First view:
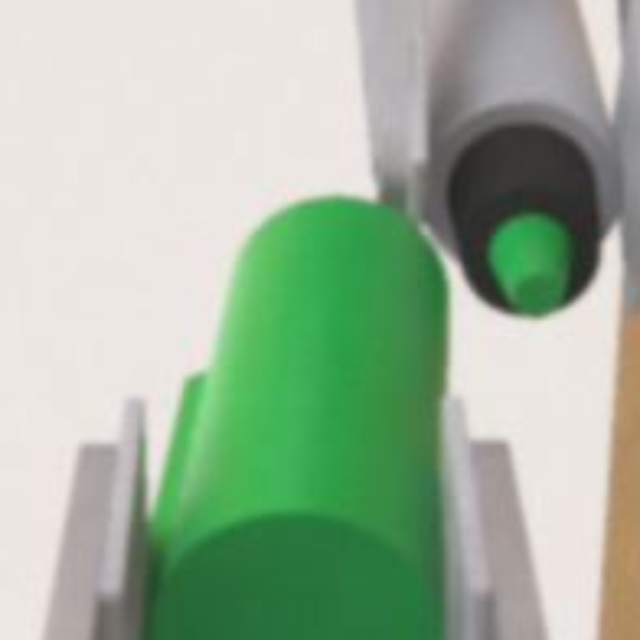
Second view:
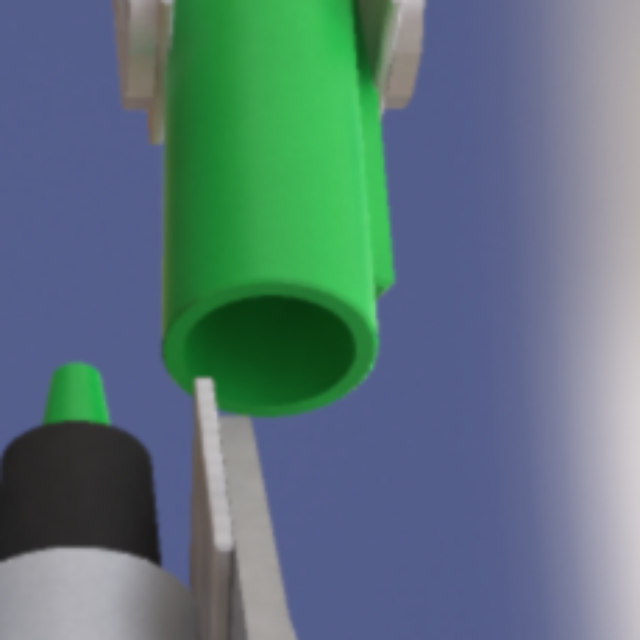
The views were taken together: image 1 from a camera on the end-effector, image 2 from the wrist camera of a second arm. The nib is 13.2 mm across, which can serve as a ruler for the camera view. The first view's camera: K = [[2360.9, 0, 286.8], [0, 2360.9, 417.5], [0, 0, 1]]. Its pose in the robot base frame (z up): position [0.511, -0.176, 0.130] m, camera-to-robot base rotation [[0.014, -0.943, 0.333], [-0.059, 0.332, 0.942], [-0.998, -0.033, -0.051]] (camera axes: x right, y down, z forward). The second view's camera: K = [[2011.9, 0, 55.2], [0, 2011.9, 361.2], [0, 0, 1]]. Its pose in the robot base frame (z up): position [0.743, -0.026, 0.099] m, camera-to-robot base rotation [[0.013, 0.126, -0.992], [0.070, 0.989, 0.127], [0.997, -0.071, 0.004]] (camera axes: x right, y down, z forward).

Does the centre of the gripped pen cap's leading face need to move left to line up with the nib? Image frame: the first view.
no

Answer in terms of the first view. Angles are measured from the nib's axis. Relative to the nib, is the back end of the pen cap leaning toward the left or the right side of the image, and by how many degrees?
Toward the left side, 2 degrees

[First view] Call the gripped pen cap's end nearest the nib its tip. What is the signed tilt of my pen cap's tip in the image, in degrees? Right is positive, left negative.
2°

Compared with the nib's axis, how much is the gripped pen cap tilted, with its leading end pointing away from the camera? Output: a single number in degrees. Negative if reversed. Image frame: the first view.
0

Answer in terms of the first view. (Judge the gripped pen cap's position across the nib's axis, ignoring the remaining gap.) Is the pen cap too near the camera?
Yes

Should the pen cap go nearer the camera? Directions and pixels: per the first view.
No
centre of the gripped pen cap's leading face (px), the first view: [339, 297]
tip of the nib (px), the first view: [537, 297]
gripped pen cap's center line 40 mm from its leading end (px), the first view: [306, 559]
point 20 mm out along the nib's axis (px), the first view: [554, 412]
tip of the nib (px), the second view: [75, 378]
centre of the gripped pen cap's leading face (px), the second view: [269, 352]
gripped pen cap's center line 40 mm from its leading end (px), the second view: [258, 26]
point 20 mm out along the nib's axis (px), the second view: [75, 199]
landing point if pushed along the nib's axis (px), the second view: [270, 374]
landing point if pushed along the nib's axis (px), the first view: [339, 285]
